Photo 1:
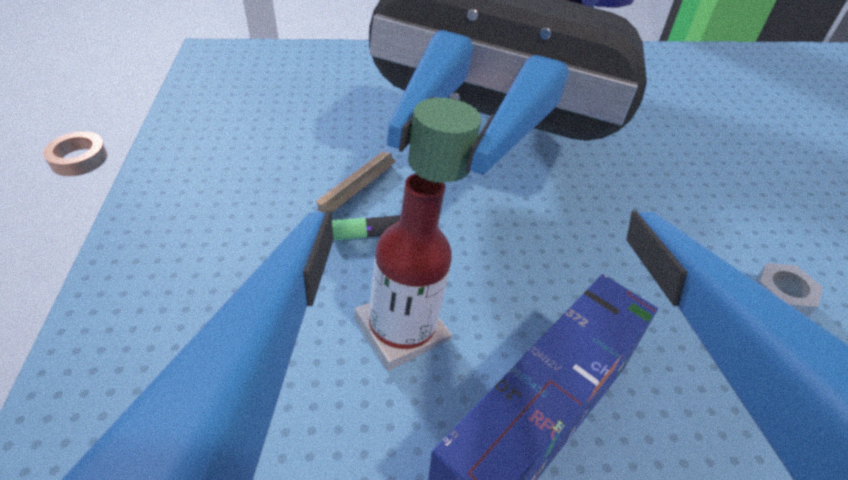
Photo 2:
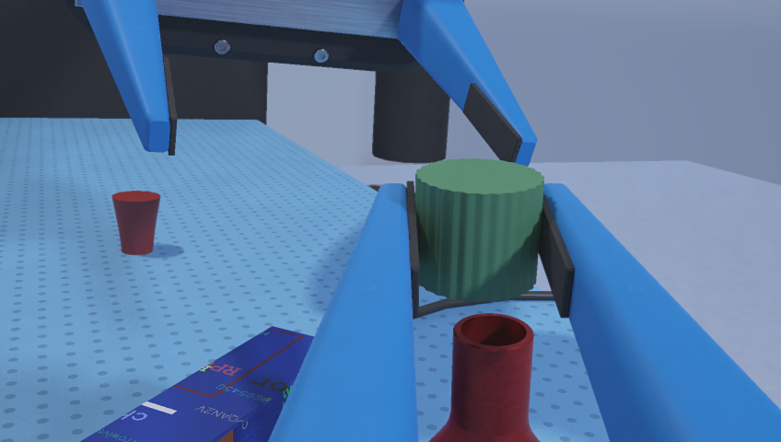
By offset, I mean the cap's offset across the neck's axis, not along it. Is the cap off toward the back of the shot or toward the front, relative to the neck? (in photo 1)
Toward the front

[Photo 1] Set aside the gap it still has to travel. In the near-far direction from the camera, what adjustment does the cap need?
Move it farther from the camera.

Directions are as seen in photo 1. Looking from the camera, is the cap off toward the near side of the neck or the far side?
Near side

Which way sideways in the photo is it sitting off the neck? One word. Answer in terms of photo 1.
right

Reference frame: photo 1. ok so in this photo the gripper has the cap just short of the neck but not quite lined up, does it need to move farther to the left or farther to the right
farther to the left
